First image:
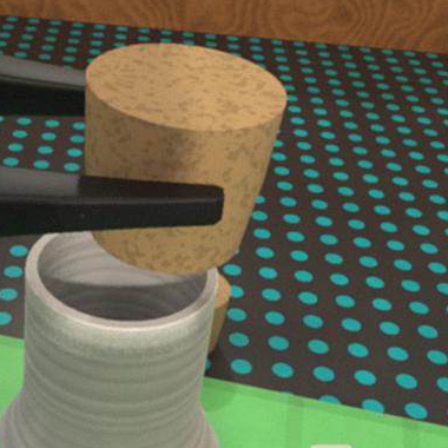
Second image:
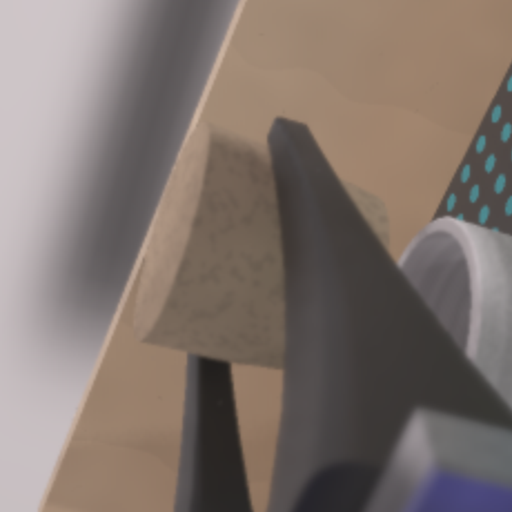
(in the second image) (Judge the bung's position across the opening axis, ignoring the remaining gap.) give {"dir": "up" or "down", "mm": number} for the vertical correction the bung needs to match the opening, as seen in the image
{"dir": "down", "mm": 5}
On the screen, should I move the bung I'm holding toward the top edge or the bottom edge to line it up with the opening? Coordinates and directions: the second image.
bottom
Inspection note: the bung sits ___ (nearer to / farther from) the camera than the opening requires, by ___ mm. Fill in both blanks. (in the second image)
Farther from, 6 mm
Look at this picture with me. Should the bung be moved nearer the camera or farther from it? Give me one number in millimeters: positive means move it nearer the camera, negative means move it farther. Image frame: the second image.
+6 mm
